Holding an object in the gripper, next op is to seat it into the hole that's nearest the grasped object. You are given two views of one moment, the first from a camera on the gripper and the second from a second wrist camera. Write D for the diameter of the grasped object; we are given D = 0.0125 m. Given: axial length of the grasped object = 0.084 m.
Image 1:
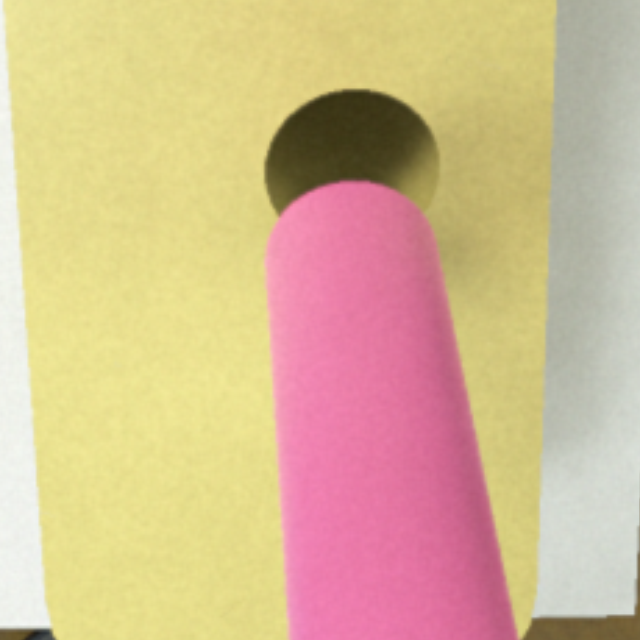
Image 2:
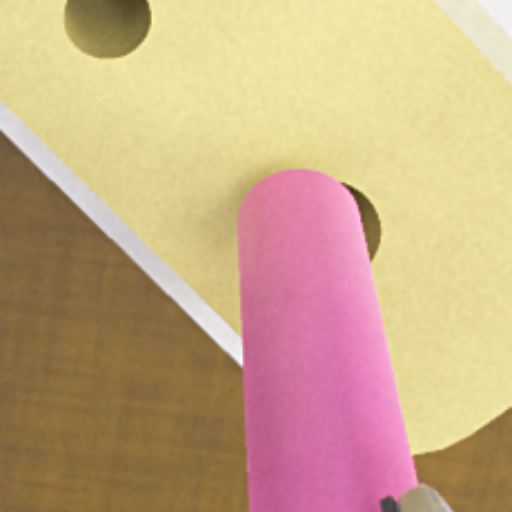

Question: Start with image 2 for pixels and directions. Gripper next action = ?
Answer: Swing the object's tail end 3° further from the camera, pivoting on its leading end. Shift the object 2 mm to the right and 4 mm further from the camera. Then guide it straight in.

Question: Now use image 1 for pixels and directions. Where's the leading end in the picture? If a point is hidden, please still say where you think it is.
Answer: [350, 253]

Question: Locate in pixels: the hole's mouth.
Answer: [351, 170]

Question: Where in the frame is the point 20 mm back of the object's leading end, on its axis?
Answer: [368, 387]

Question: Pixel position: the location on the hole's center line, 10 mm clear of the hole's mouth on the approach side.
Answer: [361, 222]

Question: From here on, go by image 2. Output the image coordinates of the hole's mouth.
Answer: [319, 234]

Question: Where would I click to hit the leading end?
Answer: [297, 221]

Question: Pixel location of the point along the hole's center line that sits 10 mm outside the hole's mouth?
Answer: [328, 277]

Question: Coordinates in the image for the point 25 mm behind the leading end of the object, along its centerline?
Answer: [311, 327]

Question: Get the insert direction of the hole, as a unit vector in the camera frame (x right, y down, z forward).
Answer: [0.11, -0.40, 0.91]

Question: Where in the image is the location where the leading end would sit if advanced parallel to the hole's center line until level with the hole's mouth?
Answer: [294, 202]

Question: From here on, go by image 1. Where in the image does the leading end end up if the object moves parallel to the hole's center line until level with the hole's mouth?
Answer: [345, 228]
